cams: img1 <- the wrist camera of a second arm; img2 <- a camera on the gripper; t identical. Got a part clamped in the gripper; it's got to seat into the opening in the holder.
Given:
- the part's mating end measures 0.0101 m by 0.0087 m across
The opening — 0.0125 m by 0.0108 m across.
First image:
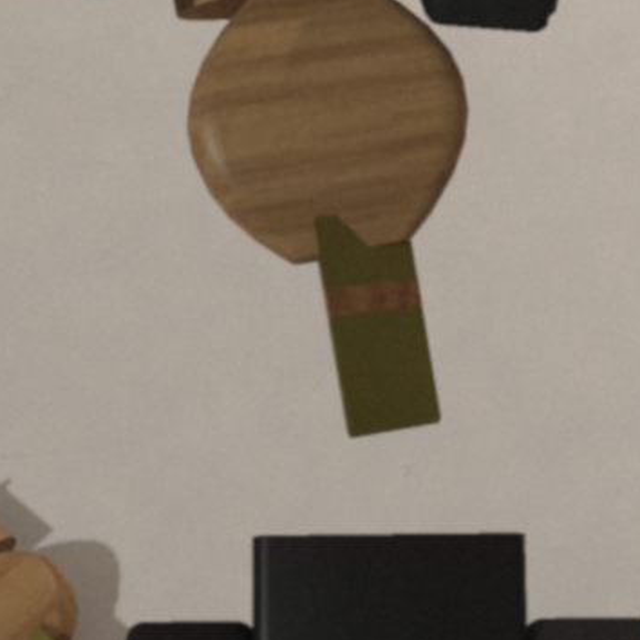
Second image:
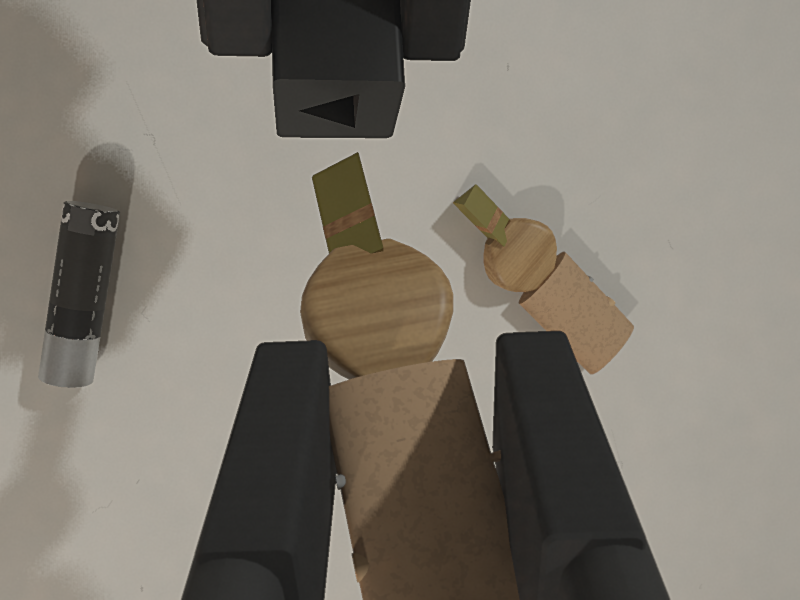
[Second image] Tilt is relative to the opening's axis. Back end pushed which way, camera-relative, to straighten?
Away from the camera.
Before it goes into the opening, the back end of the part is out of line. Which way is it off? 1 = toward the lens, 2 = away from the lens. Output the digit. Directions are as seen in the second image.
1
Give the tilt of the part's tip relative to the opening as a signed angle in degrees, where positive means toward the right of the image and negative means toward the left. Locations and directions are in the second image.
-9.7°
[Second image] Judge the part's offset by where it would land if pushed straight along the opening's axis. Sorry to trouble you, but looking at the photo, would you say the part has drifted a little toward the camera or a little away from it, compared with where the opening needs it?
away
